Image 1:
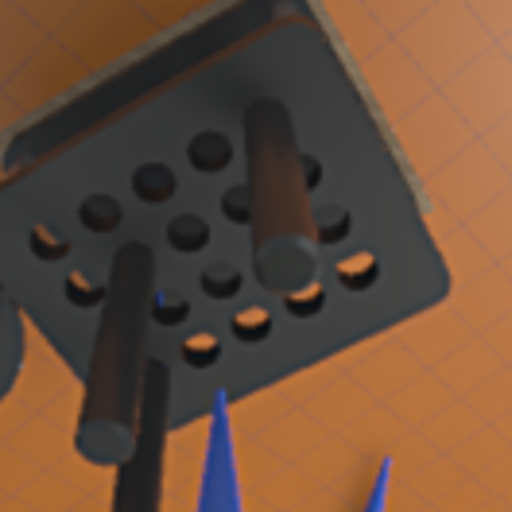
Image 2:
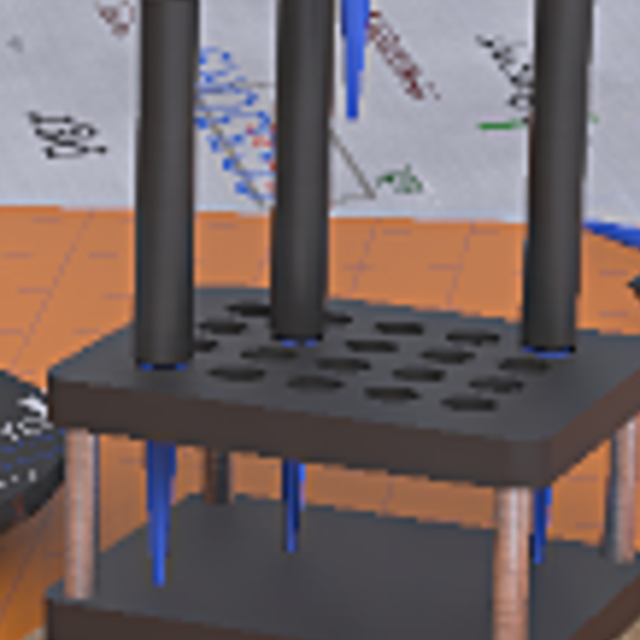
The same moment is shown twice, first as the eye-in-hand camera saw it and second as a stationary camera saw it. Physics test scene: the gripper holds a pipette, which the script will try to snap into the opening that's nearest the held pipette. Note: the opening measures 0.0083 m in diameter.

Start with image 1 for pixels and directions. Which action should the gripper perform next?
It's lined up and straight, so guide it straight in.

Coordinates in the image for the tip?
[220, 393]

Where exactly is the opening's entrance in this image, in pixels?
[220, 281]

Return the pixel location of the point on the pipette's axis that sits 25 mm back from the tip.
[219, 502]

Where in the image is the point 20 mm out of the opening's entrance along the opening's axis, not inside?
[220, 337]

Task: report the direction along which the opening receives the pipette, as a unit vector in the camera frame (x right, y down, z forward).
[0.00, -0.47, 0.88]

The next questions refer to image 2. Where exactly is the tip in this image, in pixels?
[352, 120]

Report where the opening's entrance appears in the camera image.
[343, 364]

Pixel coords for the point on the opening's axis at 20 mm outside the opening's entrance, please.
[347, 231]

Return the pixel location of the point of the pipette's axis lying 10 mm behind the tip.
[353, 51]

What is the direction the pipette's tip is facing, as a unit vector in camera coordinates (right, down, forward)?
[-0.03, 0.94, 0.34]

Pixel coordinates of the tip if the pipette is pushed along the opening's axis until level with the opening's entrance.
[344, 364]

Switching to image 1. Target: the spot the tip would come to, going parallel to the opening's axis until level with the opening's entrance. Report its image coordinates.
[220, 280]
